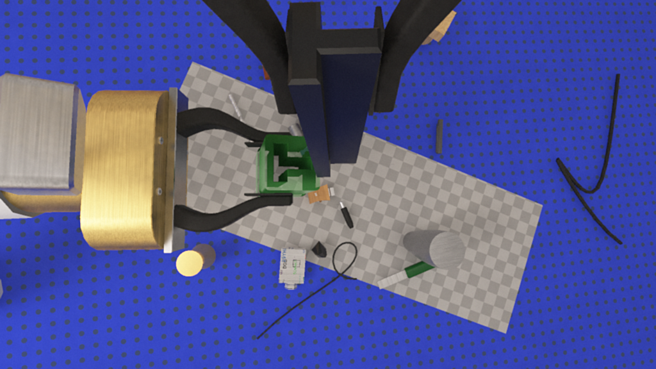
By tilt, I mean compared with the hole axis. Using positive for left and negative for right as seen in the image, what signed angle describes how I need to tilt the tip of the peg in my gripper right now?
18°
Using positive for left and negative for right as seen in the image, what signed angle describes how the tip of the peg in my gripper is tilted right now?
-18°
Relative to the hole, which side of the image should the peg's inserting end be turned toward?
Left
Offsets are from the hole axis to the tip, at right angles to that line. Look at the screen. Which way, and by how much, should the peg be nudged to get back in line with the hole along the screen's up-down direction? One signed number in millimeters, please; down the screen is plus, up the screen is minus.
+1.5 mm
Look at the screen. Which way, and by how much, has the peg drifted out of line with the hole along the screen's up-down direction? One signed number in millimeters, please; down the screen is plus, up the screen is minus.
-1.5 mm
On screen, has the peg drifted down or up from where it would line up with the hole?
Up
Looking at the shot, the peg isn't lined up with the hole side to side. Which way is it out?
Right
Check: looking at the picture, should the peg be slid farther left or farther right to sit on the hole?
Farther left
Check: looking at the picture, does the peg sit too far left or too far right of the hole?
Too far right
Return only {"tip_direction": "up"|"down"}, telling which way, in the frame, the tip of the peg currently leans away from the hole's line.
{"tip_direction": "down"}
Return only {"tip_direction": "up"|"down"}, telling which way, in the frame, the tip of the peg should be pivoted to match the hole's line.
{"tip_direction": "up"}
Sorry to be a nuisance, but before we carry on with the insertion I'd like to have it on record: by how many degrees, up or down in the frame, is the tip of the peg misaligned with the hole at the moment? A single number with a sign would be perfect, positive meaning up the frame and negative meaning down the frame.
-6°
